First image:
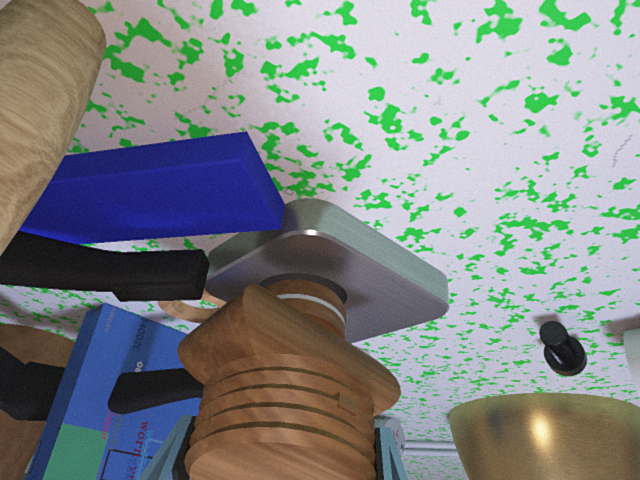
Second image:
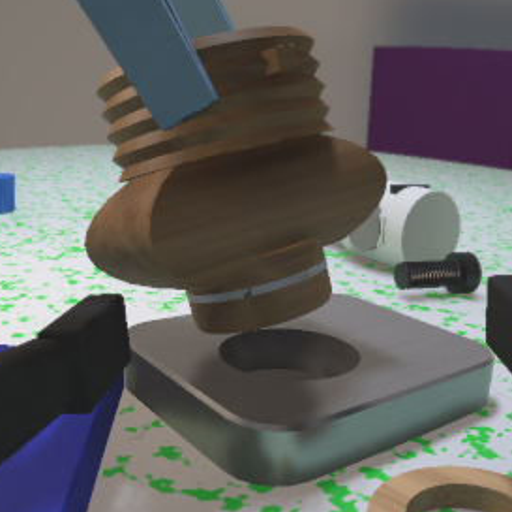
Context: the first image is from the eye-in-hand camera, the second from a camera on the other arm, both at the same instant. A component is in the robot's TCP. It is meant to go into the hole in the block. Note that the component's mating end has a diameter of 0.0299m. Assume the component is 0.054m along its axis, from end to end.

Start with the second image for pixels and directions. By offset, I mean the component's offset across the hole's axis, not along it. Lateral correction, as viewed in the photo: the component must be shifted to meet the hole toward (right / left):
Right

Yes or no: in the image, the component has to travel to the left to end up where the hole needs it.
No

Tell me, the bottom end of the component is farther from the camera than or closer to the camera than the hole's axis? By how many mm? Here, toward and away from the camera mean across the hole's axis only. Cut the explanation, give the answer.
1 mm farther

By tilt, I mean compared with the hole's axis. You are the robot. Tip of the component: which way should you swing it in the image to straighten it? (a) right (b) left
b

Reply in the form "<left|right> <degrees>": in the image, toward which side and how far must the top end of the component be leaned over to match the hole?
right 17

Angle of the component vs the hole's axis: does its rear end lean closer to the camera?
no

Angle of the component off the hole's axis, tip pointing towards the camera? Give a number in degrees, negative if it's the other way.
4
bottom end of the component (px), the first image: (299, 310)
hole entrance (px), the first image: (302, 294)
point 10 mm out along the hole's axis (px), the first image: (299, 321)
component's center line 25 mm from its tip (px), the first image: (291, 378)
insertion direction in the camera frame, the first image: [0.08, -0.84, 0.53]
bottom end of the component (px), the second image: (264, 310)
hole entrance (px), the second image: (289, 352)
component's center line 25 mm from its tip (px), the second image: (235, 195)
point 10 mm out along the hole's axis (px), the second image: (292, 307)
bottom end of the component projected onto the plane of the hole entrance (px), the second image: (262, 348)
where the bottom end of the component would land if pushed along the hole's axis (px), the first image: (302, 286)

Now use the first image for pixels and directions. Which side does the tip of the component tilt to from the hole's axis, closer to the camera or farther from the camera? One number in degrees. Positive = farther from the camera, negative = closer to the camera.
17

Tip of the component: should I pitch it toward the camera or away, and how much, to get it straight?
Toward, 17°
